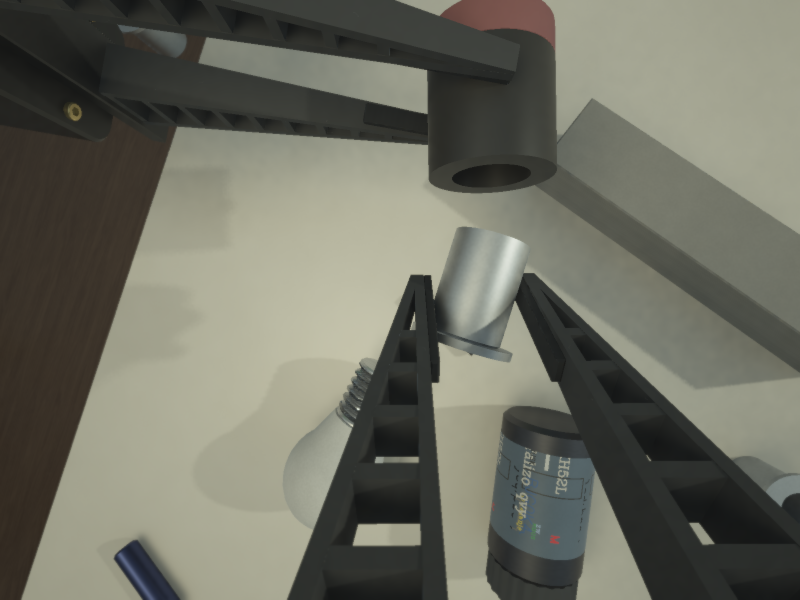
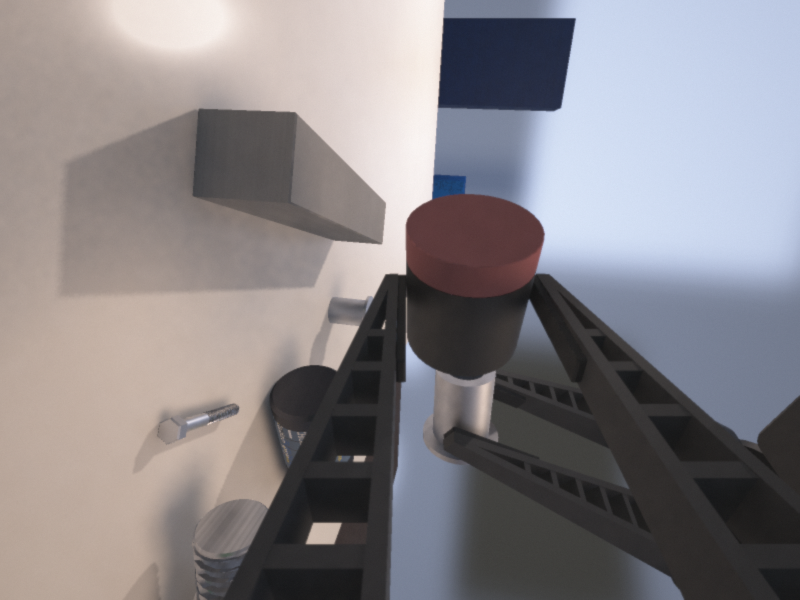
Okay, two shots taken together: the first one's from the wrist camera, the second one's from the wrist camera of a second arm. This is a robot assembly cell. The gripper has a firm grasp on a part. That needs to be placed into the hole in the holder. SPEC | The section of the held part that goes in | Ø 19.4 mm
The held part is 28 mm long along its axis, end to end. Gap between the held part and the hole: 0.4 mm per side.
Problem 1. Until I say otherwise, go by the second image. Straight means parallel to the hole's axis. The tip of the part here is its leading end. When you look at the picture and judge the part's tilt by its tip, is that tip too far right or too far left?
The tip is too far left.

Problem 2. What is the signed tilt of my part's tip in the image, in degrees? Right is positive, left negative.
-3°

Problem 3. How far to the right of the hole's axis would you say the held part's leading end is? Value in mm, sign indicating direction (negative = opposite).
2.7

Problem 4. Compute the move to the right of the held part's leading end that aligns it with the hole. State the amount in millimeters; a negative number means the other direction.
-2.7

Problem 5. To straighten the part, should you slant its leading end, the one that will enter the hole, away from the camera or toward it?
toward
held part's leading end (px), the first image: [492, 239]
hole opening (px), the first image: [490, 176]
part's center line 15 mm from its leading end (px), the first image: [475, 295]
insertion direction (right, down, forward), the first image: [-0.01, -1.00, 0.01]
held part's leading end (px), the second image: [465, 368]
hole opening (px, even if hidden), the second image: [461, 332]
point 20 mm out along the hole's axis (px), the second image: [456, 374]
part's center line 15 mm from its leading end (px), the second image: [462, 406]
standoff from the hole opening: 16.9 mm
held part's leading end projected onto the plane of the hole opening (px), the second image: [470, 332]
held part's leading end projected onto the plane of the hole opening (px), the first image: [492, 173]
